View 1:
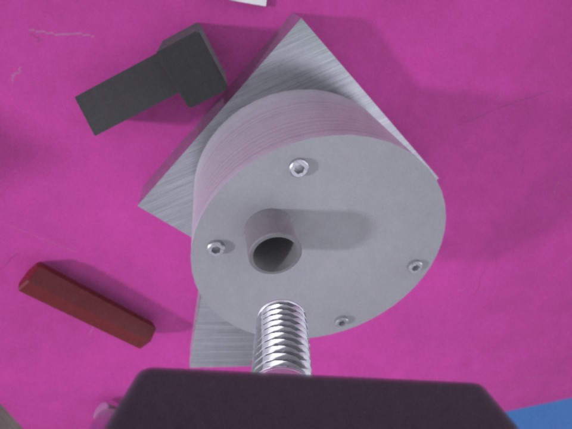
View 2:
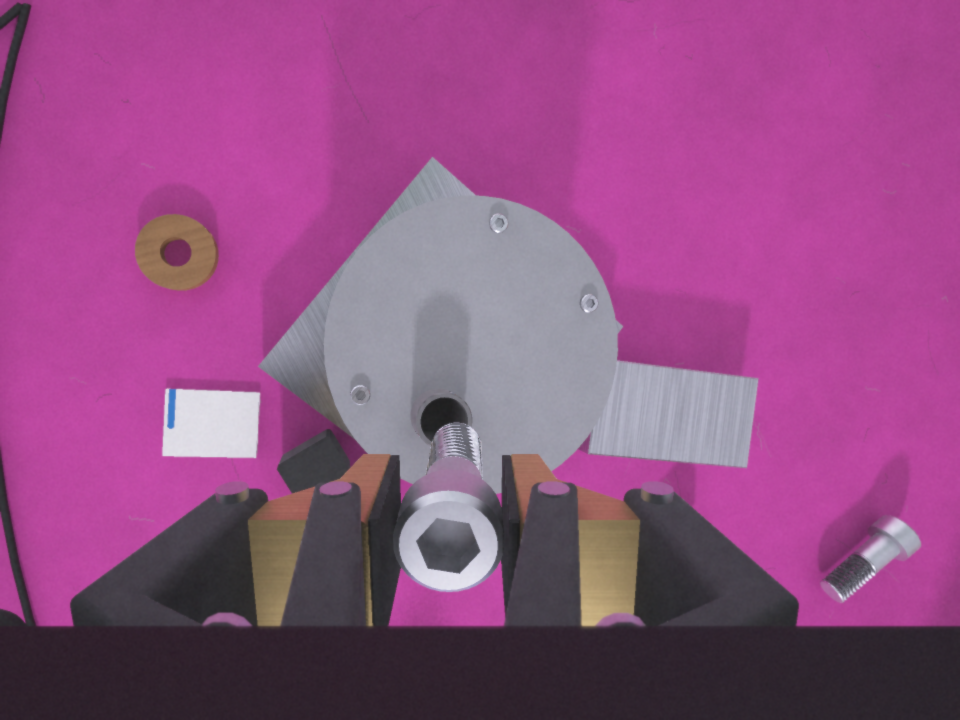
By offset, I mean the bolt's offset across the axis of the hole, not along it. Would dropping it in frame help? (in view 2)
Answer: No
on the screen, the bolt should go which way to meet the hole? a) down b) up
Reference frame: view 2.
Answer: b
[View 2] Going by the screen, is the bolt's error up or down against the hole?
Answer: The error is down on the screen.
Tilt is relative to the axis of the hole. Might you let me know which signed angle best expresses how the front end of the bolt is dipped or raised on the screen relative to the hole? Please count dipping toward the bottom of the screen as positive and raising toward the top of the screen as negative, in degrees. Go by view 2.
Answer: -11°
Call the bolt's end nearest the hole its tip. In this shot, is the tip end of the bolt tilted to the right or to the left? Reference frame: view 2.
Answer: It's tilted to the right.
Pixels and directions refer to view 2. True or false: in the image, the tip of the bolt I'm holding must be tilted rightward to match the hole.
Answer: False
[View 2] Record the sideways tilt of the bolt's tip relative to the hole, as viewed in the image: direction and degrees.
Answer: Right, 12°
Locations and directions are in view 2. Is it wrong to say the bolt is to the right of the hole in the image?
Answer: Yes
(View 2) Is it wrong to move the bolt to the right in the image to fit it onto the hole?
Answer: No
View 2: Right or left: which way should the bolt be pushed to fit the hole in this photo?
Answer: It should be pushed to the right.
